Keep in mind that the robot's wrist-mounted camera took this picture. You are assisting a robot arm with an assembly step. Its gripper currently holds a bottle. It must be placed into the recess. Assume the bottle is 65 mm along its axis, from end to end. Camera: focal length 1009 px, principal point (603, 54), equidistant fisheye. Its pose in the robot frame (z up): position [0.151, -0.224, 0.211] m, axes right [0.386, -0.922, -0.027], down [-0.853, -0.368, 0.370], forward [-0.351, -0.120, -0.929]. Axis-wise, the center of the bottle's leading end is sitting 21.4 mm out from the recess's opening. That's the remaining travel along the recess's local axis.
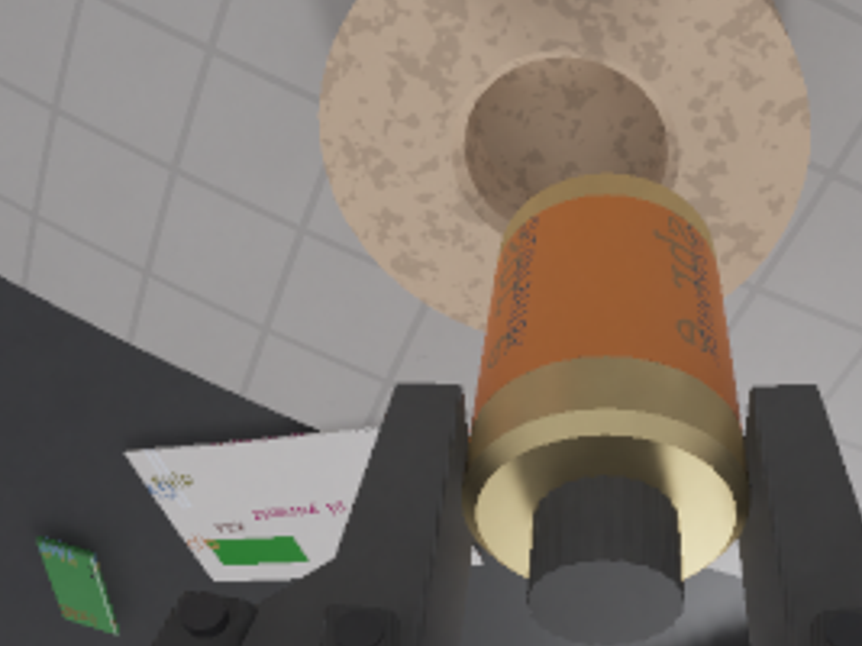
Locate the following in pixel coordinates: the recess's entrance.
(564, 157)
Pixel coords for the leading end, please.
(607, 259)
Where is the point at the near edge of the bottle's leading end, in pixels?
(615, 178)
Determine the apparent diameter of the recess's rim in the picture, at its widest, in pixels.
206 px
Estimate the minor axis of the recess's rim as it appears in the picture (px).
182 px
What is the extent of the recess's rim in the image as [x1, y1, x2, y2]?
[462, 61, 668, 244]
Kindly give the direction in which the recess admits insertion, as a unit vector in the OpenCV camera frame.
[0.03, -0.37, 0.93]
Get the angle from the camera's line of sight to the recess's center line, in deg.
27.8°
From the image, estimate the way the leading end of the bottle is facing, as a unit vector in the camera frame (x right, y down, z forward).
[0.01, -0.41, 0.91]
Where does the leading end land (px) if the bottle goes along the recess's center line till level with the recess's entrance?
(610, 192)
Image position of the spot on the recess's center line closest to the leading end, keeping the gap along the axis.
(556, 221)
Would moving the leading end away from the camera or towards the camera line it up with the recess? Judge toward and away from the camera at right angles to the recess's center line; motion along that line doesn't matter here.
towards
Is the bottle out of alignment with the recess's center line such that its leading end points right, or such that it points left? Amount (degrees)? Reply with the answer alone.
left, 1.4°
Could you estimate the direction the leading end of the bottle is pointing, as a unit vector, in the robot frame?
[0.03, 0.04, -1.00]
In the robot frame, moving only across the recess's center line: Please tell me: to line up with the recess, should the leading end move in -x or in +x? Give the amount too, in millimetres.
+x, 3 mm
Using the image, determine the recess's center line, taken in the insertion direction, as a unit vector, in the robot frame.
[0.00, 0.00, -1.00]
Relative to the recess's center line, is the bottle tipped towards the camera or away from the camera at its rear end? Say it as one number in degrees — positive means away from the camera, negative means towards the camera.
2.2
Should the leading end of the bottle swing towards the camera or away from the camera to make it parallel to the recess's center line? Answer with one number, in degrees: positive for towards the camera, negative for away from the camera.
-2.2
